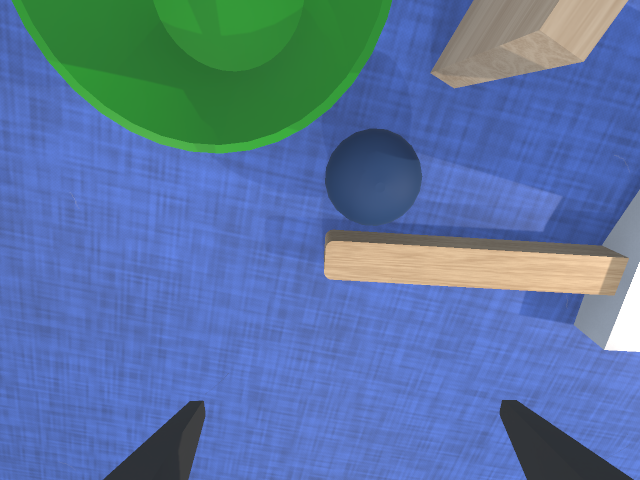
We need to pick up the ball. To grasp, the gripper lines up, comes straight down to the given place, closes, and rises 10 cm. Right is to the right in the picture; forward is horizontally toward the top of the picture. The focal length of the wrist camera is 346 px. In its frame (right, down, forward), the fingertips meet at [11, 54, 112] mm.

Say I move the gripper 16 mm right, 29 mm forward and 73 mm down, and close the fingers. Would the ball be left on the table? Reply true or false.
true
